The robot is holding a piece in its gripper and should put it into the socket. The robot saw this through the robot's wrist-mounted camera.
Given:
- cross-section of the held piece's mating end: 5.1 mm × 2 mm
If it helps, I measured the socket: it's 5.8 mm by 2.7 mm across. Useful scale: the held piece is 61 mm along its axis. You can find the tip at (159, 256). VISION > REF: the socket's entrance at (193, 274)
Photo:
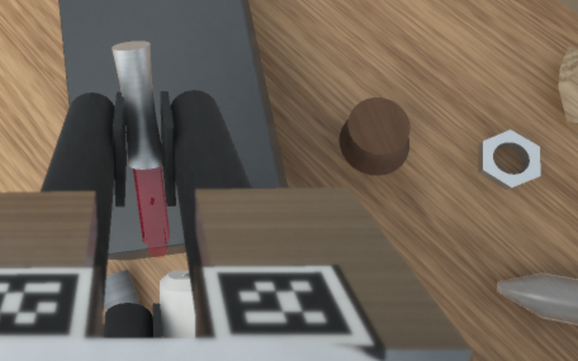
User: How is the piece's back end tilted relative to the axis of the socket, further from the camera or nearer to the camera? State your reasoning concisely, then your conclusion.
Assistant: If it were straight, the piece would be seen about 68° from end-on
It's seen about 56° from end-on
Its back end leans 68 - 56 = 12° nearer to the camera, so its tip points further from the camera
Final answer: nearer
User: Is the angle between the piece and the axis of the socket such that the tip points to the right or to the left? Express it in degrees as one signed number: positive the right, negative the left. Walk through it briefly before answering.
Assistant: Tip at (159, 256)
50 mm back along its center line: (136, 85)
If it were straight, that would be at (154, 74)
The difference has a component of 17.4 px to the left
At about 3.83 px/mm, that's 17.4 / 3.83 = 4.5 mm
Its back end leans asin(4.5 / 50) = 5° that way, so its tip points to the right
Final answer: 5
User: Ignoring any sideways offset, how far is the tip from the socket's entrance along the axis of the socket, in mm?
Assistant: 5.0 mm
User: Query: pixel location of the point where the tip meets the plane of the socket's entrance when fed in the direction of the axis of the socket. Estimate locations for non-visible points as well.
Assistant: (159, 274)
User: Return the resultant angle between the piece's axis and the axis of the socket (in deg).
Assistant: 13°
